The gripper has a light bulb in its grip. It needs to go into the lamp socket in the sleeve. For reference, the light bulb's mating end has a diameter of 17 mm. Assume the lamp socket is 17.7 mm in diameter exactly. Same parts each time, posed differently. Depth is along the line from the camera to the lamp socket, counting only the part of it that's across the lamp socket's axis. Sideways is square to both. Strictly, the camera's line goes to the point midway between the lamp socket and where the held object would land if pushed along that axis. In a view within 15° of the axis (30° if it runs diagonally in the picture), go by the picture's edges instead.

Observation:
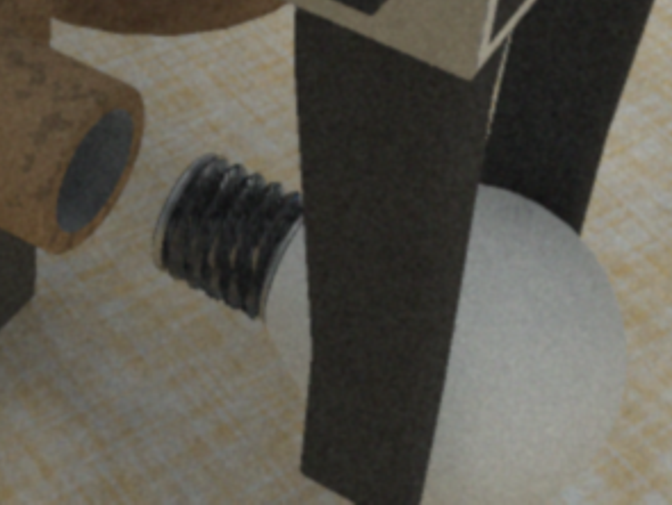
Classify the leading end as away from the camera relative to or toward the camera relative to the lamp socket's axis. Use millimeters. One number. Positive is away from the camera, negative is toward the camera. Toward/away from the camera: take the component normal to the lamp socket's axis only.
-3.9
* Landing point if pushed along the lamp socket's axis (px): [87, 161]
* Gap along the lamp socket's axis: 15.3 mm

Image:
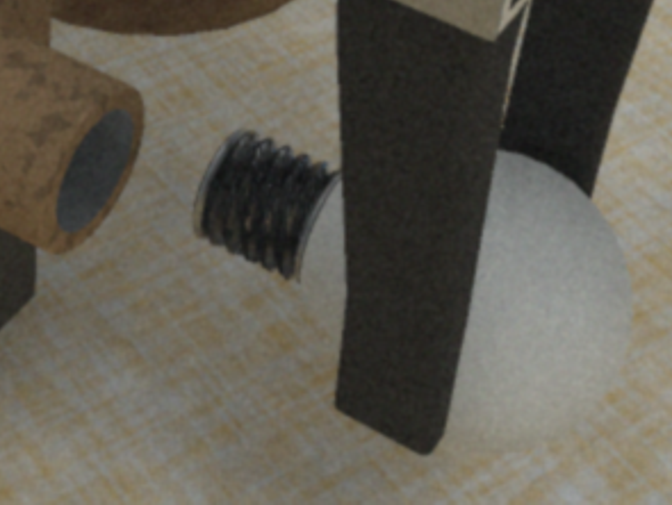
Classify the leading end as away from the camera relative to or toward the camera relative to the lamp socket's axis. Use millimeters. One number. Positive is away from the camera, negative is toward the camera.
15.0
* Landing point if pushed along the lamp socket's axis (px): [153, 148]
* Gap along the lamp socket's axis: 11.1 mm
